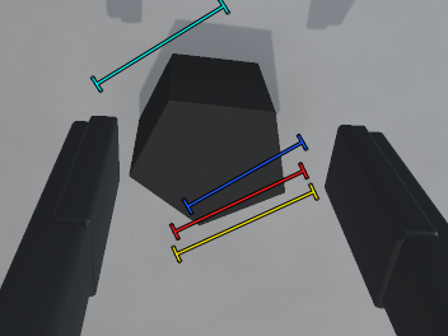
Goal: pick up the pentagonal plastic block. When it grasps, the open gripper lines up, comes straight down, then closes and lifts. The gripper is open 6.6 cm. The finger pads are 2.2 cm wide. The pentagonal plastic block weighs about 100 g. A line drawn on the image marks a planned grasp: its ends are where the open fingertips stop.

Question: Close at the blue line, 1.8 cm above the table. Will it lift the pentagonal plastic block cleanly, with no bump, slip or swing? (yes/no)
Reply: yes
